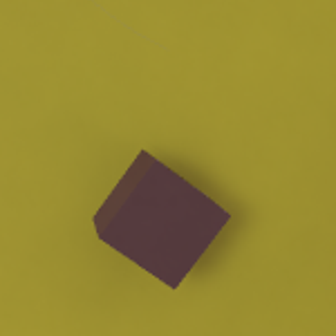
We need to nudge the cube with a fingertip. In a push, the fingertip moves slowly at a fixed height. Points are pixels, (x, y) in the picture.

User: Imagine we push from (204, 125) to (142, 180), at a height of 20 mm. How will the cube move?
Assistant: It slides, and turns counterclockwise by about 30° (seen from above).
